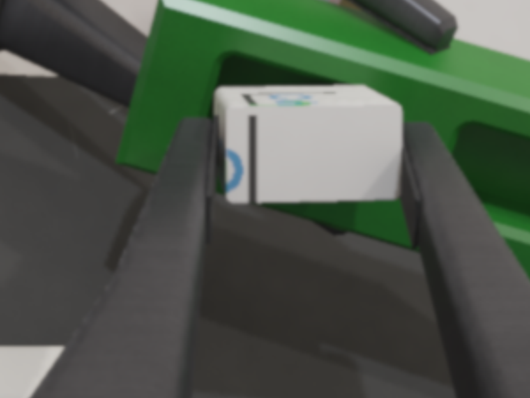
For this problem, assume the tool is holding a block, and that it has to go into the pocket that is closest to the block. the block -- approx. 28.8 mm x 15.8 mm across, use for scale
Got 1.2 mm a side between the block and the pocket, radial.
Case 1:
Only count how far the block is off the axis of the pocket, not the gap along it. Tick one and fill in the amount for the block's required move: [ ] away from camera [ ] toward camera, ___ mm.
Away from camera, 0.6 mm

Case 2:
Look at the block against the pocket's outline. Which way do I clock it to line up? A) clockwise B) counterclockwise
A

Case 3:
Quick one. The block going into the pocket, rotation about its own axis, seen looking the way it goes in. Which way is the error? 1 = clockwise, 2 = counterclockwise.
2

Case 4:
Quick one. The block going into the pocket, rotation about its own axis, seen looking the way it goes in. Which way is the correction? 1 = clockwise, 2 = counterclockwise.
1

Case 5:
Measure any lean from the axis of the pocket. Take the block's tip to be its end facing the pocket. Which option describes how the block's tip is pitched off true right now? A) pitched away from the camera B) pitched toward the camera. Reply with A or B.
A

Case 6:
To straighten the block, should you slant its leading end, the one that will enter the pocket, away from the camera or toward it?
toward

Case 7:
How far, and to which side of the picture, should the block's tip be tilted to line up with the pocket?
9° to the right
